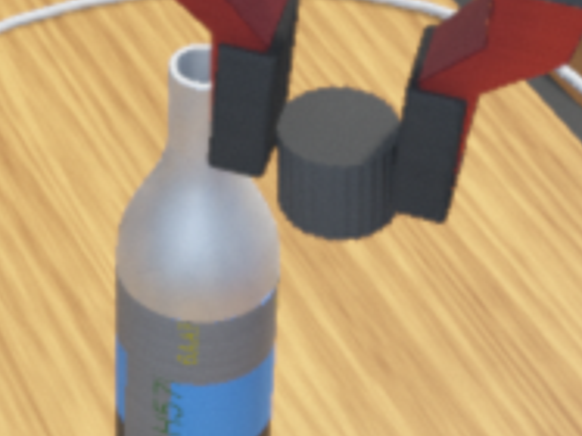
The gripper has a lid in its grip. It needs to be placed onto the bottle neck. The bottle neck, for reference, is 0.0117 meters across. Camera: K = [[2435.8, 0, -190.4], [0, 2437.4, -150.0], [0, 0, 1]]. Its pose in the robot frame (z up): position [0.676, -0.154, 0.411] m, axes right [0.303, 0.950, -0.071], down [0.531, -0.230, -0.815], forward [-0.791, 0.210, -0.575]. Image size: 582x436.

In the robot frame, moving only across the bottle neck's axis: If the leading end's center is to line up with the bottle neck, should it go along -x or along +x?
-x

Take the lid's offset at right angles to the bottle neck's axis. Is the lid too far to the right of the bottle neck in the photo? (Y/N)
Y

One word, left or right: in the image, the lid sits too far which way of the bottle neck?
right

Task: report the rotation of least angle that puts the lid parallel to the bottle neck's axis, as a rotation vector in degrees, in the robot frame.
[-2, 2, 0]

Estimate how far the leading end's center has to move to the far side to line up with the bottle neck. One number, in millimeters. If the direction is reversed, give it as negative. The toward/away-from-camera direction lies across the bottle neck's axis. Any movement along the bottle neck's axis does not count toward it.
+32.0

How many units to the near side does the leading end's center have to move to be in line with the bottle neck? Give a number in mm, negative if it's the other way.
-32.0

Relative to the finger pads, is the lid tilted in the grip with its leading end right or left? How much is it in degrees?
5.8° right

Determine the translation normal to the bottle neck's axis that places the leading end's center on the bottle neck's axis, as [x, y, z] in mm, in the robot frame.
[-39.2, -5.4, 0.0]

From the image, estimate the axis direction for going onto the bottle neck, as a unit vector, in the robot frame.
[0.00, 0.00, -1.00]

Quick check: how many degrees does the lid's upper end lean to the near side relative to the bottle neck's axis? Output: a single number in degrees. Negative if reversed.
-0.5

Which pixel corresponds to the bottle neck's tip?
(202, 65)

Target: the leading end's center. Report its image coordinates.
(338, 199)

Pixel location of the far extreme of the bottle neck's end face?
(204, 43)

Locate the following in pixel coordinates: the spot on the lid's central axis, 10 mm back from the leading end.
(338, 153)

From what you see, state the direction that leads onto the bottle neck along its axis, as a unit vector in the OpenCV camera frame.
[0.07, 0.82, 0.57]

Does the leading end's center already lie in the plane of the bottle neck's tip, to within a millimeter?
Yes

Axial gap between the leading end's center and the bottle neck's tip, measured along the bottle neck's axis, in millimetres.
0.7 mm

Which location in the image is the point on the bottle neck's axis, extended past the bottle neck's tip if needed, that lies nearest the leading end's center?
(203, 62)

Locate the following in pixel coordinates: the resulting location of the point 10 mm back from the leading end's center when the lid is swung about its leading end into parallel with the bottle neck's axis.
(341, 153)

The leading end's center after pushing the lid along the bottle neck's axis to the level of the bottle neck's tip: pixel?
(338, 202)
